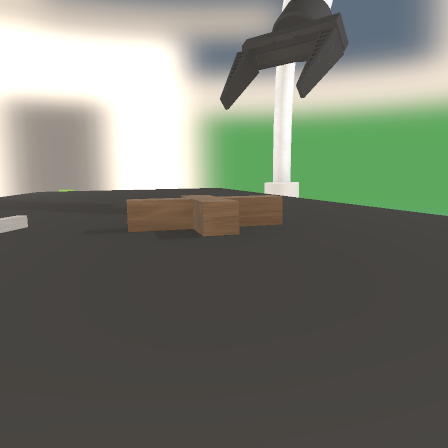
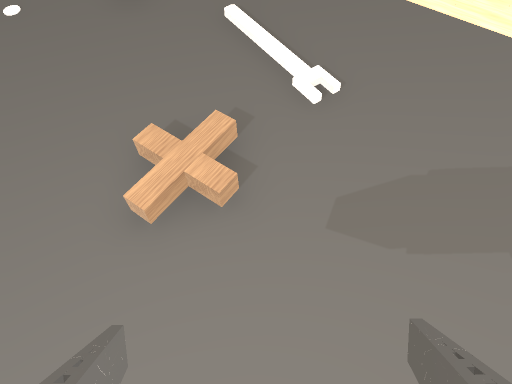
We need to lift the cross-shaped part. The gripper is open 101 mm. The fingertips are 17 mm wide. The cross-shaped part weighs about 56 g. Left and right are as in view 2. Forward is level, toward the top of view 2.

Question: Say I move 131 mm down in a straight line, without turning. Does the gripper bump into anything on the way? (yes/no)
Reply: yes
